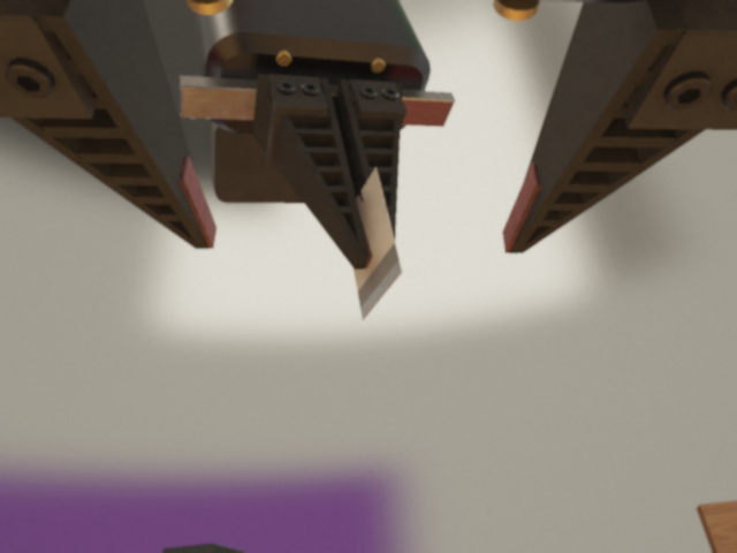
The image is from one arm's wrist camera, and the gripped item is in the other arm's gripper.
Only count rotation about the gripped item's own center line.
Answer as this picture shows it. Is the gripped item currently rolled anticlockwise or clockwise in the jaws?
Clockwise
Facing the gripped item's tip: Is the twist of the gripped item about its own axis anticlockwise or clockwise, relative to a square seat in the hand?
Clockwise
